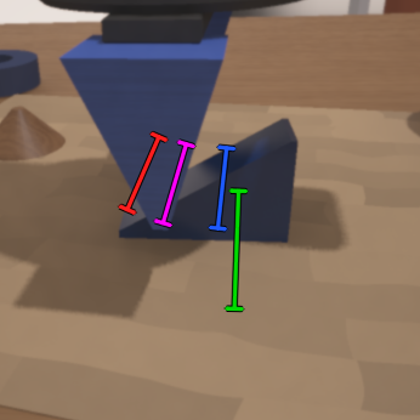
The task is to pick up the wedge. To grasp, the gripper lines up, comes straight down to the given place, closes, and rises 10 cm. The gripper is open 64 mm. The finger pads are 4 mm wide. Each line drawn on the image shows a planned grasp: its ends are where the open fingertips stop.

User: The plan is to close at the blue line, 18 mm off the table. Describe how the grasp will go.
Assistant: It's held firmly, and lifts cleanly.
